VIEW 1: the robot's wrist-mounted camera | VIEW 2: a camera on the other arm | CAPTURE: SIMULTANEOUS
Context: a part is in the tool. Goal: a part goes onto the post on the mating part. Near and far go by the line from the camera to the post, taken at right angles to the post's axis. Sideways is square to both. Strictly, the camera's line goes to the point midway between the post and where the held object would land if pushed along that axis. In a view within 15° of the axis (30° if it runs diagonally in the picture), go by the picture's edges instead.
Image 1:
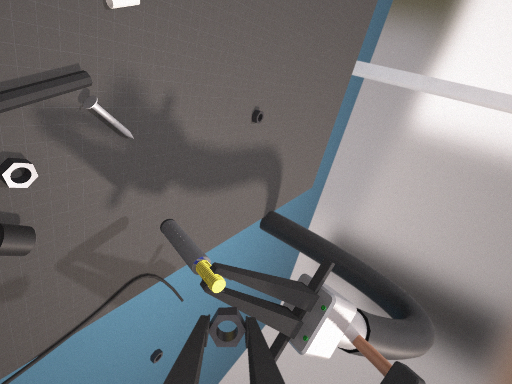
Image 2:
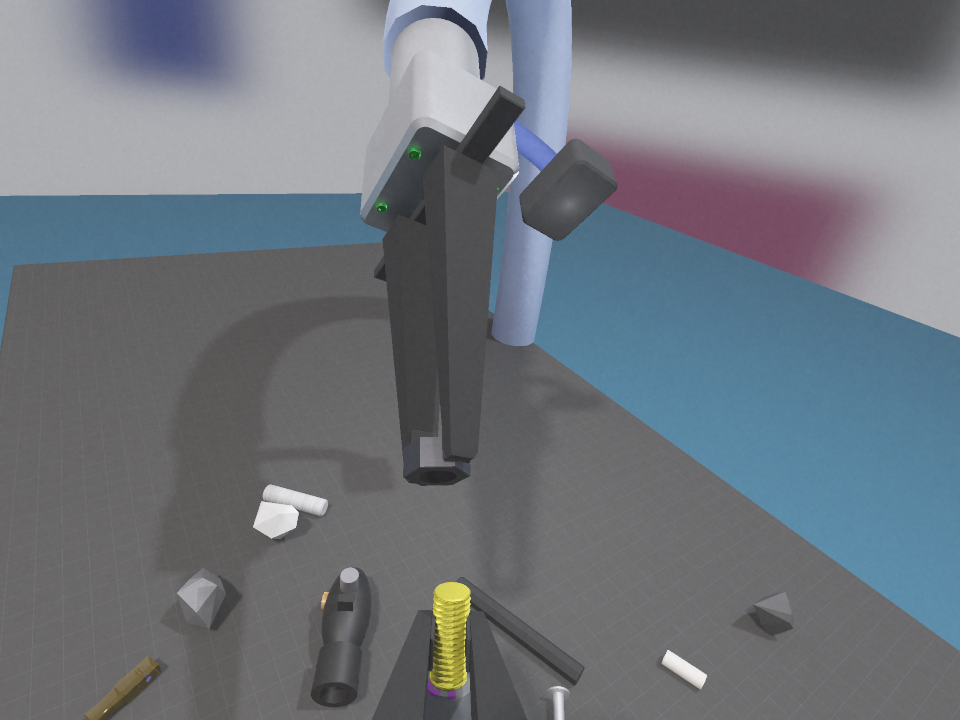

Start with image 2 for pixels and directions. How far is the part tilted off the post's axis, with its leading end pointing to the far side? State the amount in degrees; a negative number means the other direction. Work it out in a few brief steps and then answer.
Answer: If it were straight, the part would be seen about 73° from end-on
It's seen about 108° from end-on
Its back end leans 108 - 73 = 35° to the far side, so its leading end points to the near side
=> -35
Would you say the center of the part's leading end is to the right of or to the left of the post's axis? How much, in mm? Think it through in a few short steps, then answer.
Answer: Leading end at [437, 477], post at [452, 590]
Gap along the axis ≈ 33.5 mm
Pushed straight on, it lands at [432, 575]
Its miss has a component of 20.7 px left
Scale that way ≈ 3.08 px/mm
Offset = 20.7 / 3.08 = 6.7 mm
=> left, 6.7 mm
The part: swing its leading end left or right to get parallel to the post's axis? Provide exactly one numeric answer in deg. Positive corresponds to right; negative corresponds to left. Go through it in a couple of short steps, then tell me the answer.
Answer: Leading end at [437, 477]
10 mm back along its center line: [436, 448]
If it were straight, that would be at [438, 447]
The difference has a component of 1.9 px left
At about 3.01 px/mm, that's 1.9 / 3.01 = 0.6 mm
Its back end leans asin(0.6 / 10) = 3° that way, so its leading end points right
=> -3
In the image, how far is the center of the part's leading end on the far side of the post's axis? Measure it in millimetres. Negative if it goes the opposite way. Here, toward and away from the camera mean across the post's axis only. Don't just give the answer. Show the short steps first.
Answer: Image 2: leading end at [437, 477], post at [452, 590]
Image 1: leading end at [227, 322], post at [218, 286]
Let g be the gap along the axis, d the offset away from image 2's camera, and s the offset to the right in image 2
s ≈ -6.7 mm
In image 2 it looks 34.0 mm out along the axis: 0.88 g + 0.47 d + 0.01 s = 34.0
In image 1 it looks 19.7 mm out along the axis: 0.72 g - 0.64 d - 0.26 s = 19.7
Solving: g = 33.5 mm, d = 9.7 mm
=> +9.7
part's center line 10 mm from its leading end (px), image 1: [227, 330]
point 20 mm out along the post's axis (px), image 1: [232, 302]
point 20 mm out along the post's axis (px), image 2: [455, 529]
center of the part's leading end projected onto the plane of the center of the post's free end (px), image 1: [204, 291]
